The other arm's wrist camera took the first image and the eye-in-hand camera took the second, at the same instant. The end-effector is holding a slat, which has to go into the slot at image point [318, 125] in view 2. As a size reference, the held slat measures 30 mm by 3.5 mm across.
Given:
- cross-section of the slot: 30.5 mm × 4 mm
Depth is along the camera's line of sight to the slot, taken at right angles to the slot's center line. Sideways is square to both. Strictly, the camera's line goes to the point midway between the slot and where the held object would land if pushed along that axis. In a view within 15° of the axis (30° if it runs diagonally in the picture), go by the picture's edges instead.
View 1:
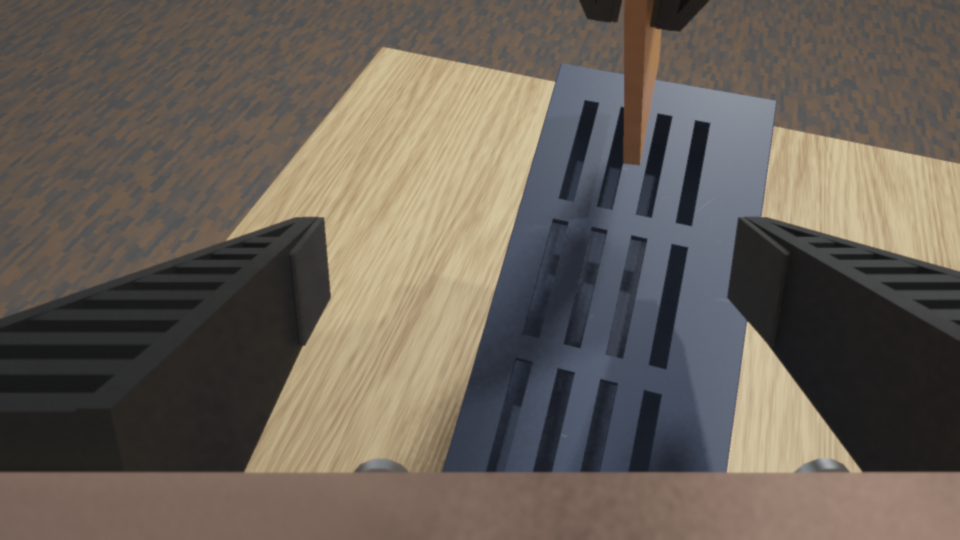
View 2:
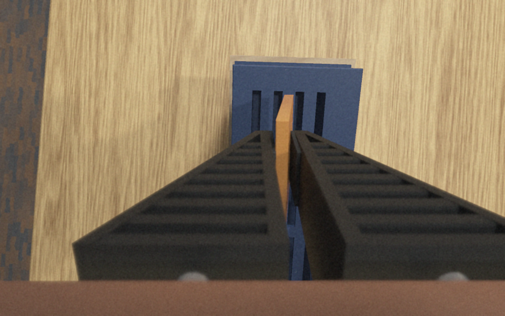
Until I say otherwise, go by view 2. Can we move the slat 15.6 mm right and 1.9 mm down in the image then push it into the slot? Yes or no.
No. Swing the slat's tail end 7° right, pivoting on its leading end. Then make that move, and guide it straight in.
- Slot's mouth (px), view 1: (693, 171)
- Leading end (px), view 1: (642, 110)
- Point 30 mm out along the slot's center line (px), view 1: (724, 95)
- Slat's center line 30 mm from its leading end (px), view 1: (646, 8)
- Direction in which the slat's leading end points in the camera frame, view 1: [0.18, 0.44, 0.88]
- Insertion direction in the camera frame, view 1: [0.07, 0.40, 0.91]
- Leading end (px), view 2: (288, 131)
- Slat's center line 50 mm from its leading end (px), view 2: (281, 168)
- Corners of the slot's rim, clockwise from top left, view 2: (317, 92), (326, 92), (320, 158), (311, 157)
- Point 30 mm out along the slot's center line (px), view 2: (331, 143)
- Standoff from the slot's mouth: 18.3 mm
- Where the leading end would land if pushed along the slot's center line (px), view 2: (284, 121)
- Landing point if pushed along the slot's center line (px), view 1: (631, 154)

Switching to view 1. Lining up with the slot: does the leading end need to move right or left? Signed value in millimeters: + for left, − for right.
-15.7

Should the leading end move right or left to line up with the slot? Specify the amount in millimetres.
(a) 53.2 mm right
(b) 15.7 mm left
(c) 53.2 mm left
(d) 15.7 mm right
d

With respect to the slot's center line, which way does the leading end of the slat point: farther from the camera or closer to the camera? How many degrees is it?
0°
